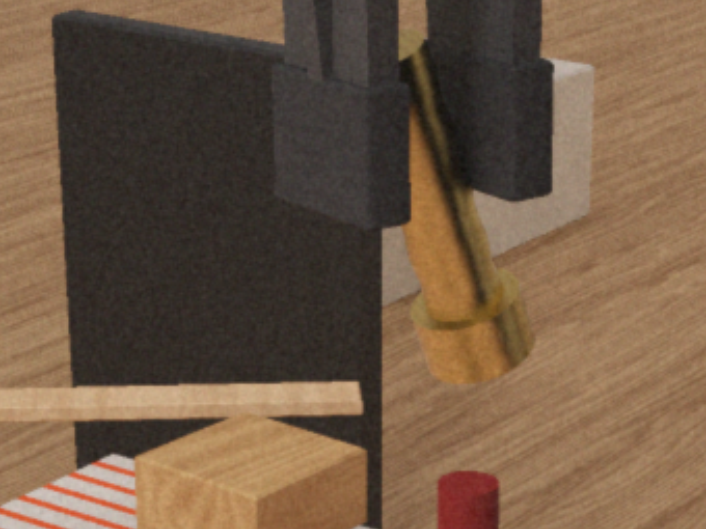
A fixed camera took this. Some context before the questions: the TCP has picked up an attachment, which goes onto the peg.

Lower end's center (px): (481,352)
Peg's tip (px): (468,482)
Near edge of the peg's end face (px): (468,494)
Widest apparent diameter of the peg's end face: 62 px
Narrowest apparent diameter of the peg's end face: 24 px
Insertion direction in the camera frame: [-0.02, 0.91, 0.41]
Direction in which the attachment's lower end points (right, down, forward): [0.26, 0.78, 0.57]
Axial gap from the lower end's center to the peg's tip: 18.1 mm
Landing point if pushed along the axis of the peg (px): (479,469)
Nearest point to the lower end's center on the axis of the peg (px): (470,365)
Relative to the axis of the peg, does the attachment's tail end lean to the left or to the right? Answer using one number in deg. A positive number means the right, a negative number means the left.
-16.1
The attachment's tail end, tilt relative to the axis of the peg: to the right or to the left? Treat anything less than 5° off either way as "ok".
Left
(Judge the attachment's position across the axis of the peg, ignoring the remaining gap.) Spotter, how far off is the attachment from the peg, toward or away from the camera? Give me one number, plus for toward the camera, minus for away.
-5.1 mm
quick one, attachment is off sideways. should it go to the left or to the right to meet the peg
to the left
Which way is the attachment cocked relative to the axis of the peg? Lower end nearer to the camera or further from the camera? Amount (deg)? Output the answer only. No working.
Further, 12.7°
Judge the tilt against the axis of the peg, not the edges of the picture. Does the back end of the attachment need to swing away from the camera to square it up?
Yes
